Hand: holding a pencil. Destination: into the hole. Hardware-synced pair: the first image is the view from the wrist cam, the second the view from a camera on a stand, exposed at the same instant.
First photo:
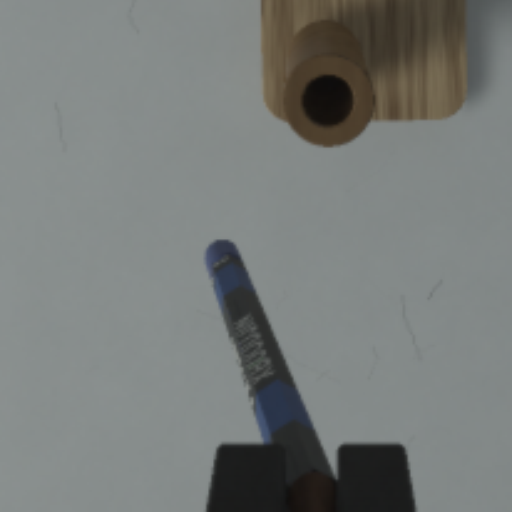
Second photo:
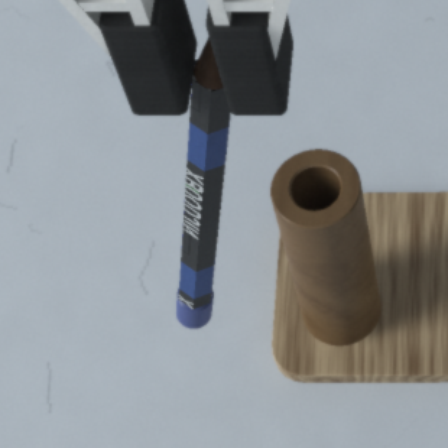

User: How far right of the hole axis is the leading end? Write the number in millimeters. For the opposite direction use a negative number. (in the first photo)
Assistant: -24
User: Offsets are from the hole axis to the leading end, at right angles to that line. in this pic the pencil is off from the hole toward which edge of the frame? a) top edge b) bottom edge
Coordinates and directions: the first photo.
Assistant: b
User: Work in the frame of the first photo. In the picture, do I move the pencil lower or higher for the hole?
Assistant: Move it higher in the picture.
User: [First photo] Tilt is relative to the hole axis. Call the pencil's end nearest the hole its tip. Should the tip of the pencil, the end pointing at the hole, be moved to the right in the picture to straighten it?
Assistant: Yes
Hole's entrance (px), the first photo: (328, 100)
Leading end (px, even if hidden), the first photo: (221, 255)
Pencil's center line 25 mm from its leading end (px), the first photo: (236, 296)
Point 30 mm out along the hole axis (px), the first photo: (331, 129)
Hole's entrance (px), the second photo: (315, 187)
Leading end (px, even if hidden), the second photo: (193, 314)
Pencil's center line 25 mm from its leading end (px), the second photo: (198, 264)
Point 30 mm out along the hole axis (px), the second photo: (300, 117)
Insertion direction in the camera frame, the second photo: [0.06, 0.54, 0.84]
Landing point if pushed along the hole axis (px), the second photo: (196, 320)
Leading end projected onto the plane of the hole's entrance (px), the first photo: (222, 250)
